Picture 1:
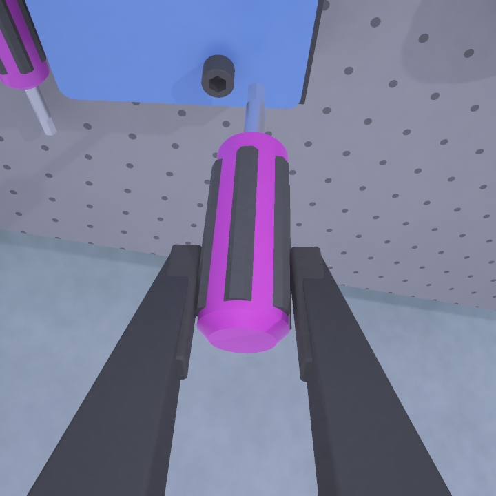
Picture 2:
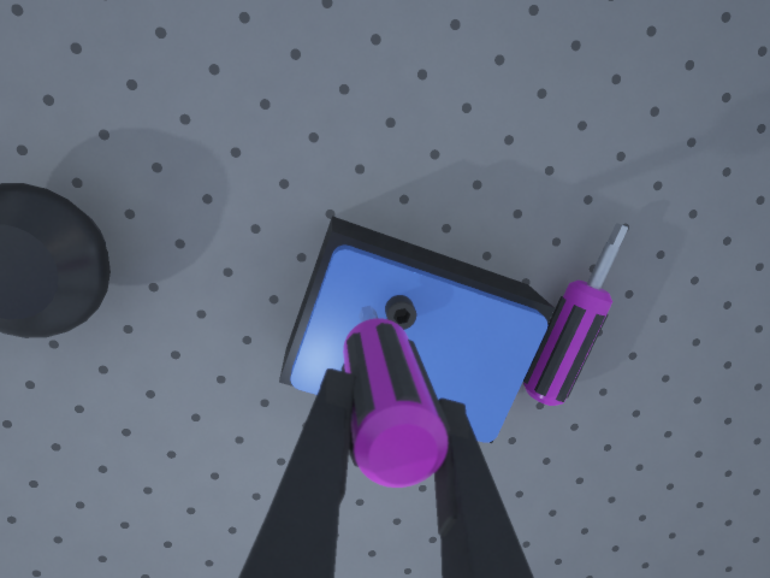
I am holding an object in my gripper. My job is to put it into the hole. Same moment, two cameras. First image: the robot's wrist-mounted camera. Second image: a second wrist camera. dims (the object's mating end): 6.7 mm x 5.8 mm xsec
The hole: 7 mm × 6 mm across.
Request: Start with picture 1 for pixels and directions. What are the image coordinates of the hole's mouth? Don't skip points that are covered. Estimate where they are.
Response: (217, 84)

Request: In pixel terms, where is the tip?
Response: (256, 89)

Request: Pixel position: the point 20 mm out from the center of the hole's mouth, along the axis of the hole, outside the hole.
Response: (214, 121)

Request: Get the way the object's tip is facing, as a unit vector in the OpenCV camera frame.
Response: [0.05, -0.83, 0.55]

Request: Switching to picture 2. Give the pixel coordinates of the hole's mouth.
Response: (401, 316)

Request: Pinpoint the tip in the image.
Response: (367, 313)

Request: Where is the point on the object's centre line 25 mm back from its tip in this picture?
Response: (373, 338)

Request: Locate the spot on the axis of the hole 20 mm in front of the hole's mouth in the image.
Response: (408, 335)

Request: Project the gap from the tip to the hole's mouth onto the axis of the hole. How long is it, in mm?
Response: 4.2 mm

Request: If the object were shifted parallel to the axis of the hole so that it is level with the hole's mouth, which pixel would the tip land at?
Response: (366, 309)

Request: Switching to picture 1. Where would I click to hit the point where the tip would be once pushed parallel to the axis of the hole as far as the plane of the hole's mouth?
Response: (256, 82)

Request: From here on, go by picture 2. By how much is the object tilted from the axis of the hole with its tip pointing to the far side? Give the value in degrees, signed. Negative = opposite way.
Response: -1

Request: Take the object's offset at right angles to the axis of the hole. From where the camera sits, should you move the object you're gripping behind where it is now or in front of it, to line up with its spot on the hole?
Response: Behind

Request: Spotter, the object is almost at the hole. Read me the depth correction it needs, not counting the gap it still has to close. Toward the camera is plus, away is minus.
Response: -6.3 mm

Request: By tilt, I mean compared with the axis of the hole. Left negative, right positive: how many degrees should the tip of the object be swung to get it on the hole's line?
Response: 2°

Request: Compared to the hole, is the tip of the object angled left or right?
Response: Left.

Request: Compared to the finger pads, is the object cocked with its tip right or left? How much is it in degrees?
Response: 2° left

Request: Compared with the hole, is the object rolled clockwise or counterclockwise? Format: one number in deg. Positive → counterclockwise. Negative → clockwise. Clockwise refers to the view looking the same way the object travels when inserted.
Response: 2

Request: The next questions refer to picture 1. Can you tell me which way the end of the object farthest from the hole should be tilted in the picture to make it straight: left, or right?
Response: Right

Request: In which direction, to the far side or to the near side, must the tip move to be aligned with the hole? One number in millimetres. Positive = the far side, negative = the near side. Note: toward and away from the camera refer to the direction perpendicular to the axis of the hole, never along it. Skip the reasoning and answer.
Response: 1.9

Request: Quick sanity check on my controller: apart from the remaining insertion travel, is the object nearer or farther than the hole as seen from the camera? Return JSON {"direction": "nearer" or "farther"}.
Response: {"direction": "nearer"}
